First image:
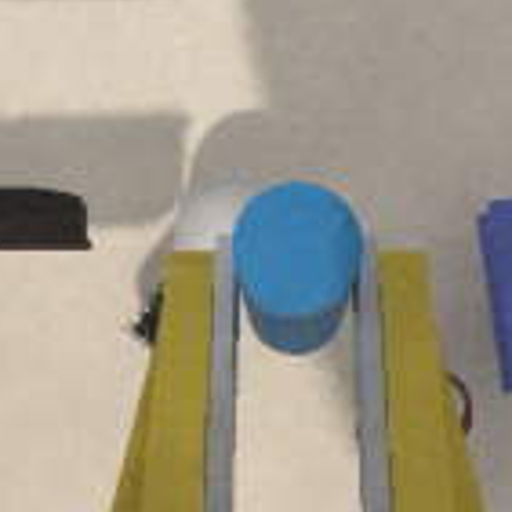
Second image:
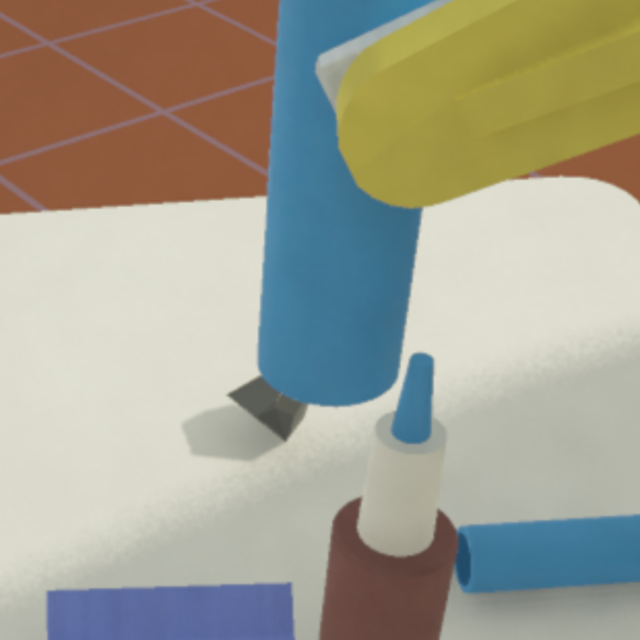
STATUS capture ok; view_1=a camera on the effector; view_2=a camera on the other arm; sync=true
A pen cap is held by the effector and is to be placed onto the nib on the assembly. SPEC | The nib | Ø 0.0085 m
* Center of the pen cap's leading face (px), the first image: [295, 307]
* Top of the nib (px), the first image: [445, 401]
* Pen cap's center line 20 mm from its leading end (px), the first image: [296, 281]
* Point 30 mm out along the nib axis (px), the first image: [477, 383]
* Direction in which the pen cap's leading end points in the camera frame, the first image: [0.00, 0.29, 0.96]
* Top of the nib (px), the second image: [422, 359]
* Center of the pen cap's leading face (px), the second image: [327, 366]
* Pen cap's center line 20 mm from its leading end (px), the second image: [350, 150]
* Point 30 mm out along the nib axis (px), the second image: [465, 80]
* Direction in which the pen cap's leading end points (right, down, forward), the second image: [-0.04, 0.78, 0.62]
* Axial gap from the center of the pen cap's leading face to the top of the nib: 12.6 mm
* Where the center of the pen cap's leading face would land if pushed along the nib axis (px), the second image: [315, 480]
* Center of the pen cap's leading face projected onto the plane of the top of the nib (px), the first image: [295, 320]

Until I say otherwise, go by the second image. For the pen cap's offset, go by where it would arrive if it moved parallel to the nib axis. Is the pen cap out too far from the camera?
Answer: No

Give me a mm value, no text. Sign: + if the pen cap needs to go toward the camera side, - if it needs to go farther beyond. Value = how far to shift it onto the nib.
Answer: -21.2
